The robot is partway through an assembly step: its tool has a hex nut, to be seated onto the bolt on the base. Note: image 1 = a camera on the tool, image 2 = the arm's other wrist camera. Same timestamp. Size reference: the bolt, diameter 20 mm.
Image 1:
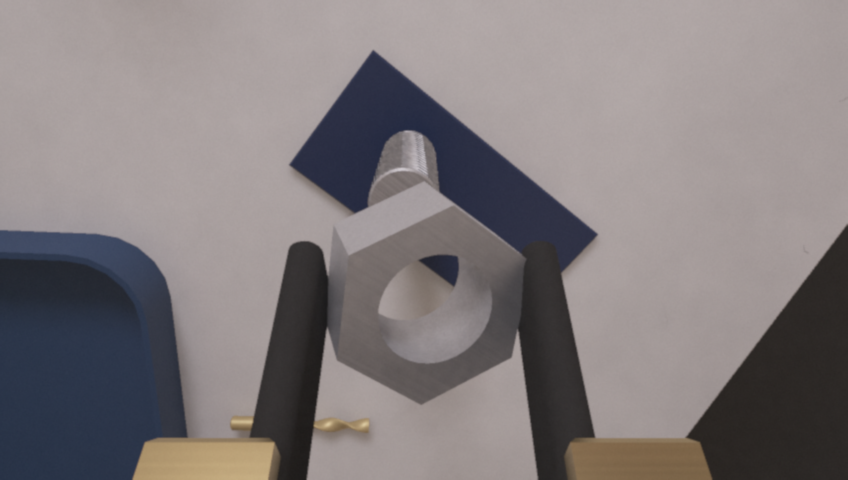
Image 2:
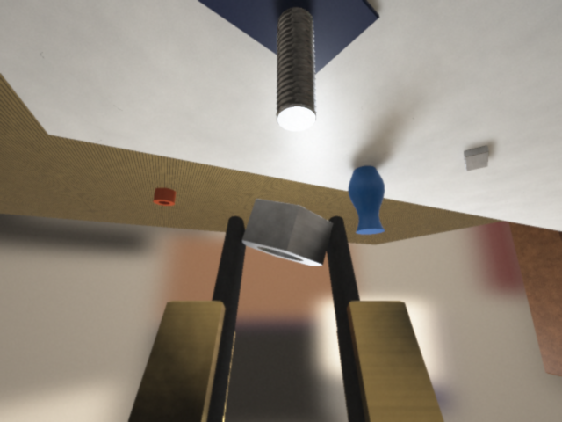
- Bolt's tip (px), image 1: (403, 203)
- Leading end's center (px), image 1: (410, 273)
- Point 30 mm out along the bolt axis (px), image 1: (399, 241)
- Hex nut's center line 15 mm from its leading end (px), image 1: (433, 305)
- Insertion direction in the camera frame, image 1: [0.00, -0.35, 0.94]
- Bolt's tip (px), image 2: (296, 119)
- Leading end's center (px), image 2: (291, 215)
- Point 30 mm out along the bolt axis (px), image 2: (297, 177)
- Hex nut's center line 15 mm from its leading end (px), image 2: (281, 249)
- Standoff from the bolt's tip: 47.6 mm
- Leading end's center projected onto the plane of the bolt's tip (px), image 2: (290, 119)
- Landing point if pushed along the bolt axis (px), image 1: (413, 203)

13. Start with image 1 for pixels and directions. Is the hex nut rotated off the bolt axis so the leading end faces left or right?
Left

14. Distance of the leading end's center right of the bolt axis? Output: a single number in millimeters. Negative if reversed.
+2.7

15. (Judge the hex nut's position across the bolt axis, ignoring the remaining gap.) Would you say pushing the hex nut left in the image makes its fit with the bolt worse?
No
